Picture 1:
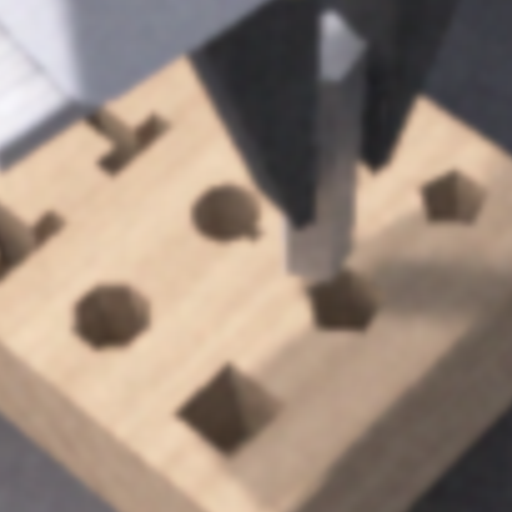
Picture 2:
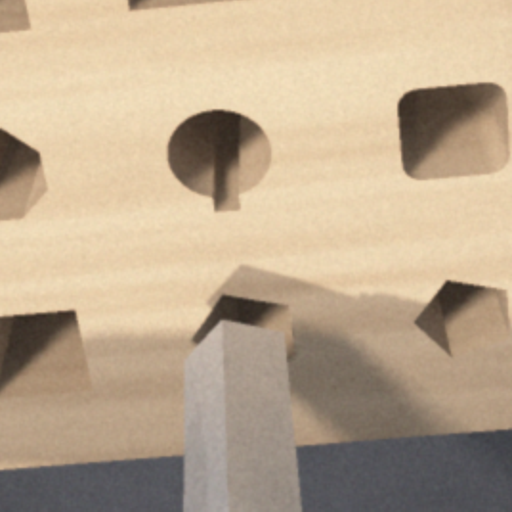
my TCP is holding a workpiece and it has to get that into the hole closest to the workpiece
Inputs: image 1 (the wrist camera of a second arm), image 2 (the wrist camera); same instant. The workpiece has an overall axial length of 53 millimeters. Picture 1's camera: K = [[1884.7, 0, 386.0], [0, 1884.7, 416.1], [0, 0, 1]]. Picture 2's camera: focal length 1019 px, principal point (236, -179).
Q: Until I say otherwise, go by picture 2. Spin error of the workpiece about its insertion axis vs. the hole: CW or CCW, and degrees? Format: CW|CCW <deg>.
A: CW 7
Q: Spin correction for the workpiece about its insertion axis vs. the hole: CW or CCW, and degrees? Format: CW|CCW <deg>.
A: CCW 7
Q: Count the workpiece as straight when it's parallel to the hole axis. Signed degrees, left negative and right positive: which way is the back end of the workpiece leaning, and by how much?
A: +3°
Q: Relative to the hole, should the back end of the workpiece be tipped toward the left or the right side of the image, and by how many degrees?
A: Toward the left side, 3 degrees
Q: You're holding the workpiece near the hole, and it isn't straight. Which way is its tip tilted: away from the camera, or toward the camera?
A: toward
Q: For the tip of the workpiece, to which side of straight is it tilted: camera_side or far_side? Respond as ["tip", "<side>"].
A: ["tip", "camera_side"]
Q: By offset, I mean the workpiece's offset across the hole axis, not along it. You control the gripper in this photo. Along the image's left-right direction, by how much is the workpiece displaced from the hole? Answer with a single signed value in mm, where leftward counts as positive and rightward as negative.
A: +0.9 mm
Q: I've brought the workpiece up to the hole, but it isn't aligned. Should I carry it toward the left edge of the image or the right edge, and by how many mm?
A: The right edge, 0.9 mm
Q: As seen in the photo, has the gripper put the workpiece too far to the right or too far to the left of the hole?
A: It has put it too far to the left.
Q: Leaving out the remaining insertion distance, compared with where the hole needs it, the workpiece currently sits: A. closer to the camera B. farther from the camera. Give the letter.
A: A
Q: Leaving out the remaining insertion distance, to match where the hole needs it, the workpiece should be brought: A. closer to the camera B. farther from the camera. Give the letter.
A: B
